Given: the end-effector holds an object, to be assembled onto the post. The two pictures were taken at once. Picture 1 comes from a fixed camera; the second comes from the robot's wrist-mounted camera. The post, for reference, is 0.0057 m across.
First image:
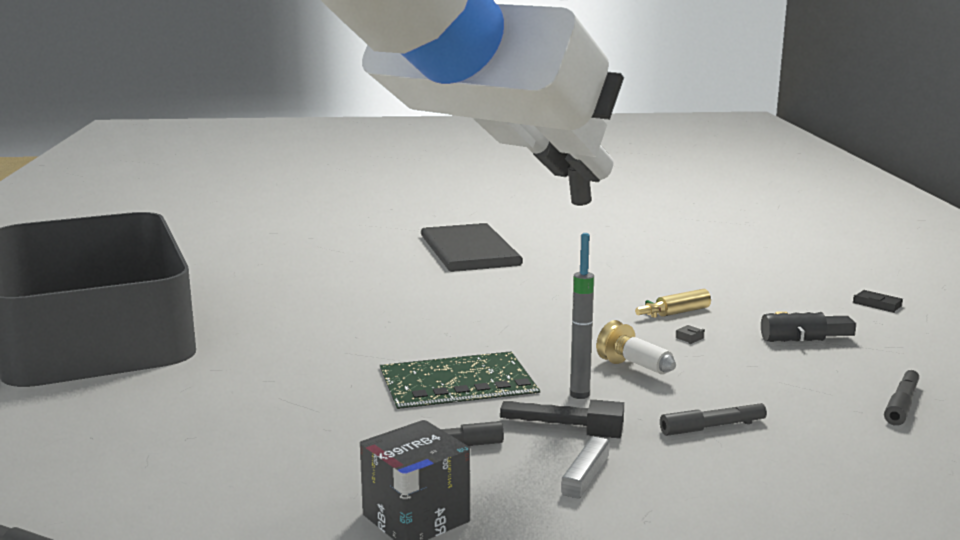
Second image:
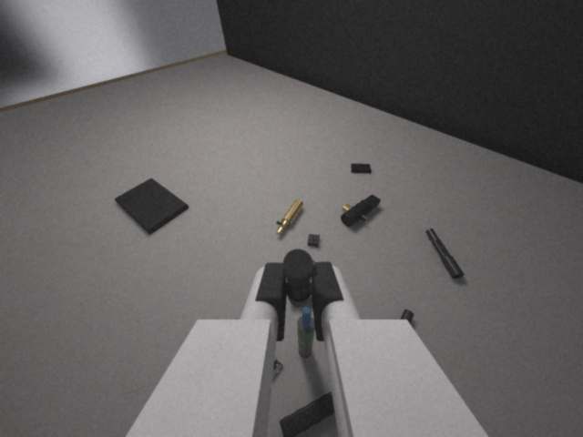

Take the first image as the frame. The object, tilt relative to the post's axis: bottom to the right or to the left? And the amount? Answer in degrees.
Right, 7°
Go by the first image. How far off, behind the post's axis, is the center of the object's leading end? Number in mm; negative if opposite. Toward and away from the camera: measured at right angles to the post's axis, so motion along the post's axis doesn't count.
+4
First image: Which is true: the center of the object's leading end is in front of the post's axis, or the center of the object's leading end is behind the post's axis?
Behind
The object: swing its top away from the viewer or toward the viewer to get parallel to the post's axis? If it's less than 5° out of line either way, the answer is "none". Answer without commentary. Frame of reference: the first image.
Away
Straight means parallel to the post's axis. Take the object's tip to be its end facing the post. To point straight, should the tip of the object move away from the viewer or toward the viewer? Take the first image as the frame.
toward
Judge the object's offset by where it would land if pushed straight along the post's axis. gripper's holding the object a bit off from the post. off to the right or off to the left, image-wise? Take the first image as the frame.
to the left
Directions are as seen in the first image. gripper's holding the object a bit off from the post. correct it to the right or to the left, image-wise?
to the right
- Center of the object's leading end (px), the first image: (581, 201)
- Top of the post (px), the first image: (585, 233)
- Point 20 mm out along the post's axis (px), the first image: (586, 202)
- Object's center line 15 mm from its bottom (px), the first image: (579, 179)
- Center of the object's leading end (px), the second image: (299, 295)
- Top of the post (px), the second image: (306, 311)
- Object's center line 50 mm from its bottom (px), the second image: (298, 275)
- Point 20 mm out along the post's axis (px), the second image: (307, 298)
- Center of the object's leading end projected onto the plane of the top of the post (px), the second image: (299, 307)
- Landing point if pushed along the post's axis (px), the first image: (580, 231)
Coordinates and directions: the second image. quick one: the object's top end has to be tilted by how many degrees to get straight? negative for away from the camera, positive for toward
-14°
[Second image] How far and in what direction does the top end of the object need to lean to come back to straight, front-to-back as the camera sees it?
14° away from the camera
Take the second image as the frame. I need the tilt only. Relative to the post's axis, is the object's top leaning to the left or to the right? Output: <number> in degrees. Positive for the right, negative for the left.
+1
